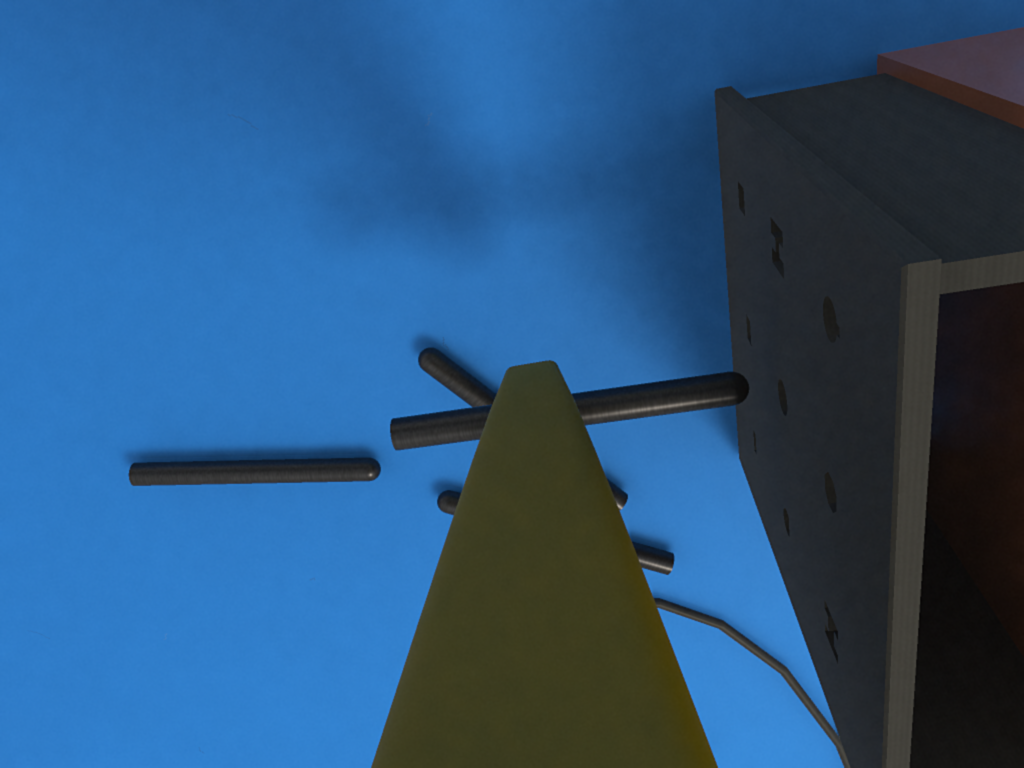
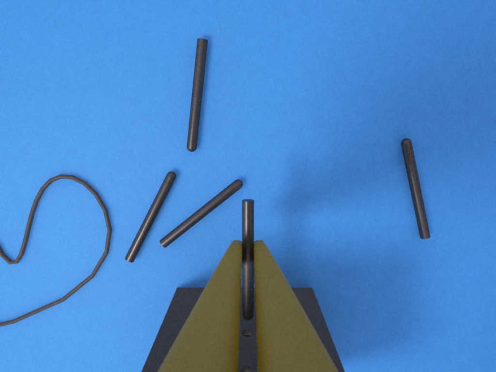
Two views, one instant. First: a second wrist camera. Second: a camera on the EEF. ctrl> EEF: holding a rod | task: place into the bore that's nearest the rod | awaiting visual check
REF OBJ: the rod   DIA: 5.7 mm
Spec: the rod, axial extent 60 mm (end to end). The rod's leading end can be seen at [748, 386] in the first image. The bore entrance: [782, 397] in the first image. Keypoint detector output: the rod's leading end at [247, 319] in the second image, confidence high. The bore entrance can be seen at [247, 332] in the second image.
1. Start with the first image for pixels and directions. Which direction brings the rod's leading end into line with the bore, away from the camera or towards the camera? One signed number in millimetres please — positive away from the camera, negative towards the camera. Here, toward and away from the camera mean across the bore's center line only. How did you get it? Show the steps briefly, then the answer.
The first image: leading end at [748, 386], bore at [782, 397]
The second image: leading end at [247, 319], bore at [247, 332]
Let g be the gap along the axis, d the offset away from the first image's camera, and s the offset downward in the first image
s ≈ -2.5 mm
In the first image it looks 5.0 mm out along the axis: 0.98 g + 0.19 d = 5.0
In the second image it looks 0.3 mm across the axis (right is positive): -0.51 d - 0.86 s = 0.3
Solving: g = 4.4 mm, d = 3.6 mm
Answer: -3.6
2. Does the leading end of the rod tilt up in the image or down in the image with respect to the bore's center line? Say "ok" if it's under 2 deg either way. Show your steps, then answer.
Leading end at [748, 386]
50 mm back along its center line: [452, 426]
If it were straight, that would be at [452, 427]
The difference has a component of 0.8 px up in the image
At about 5.82 px/mm, that's 0.8 / 5.82 = 0.1 mm
Its rear end leans asin(0.1 / 50) = 0° that way
Answer: ok
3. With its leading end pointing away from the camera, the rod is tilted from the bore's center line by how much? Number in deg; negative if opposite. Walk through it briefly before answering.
If it were straight, the rod would be seen about 81° from end-on
It's seen about 81° from end-on
Its rear end leans 81 - 81 = 0°
Answer: 0
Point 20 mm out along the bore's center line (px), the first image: [656, 414]
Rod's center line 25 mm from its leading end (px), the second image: [247, 271]
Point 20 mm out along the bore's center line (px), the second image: [247, 294]
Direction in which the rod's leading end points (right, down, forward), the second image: [0.00, 0.98, 0.18]
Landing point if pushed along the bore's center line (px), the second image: [247, 327]
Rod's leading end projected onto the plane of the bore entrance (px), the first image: [775, 382]
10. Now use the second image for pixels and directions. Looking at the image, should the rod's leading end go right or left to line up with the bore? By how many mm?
0.3 mm left
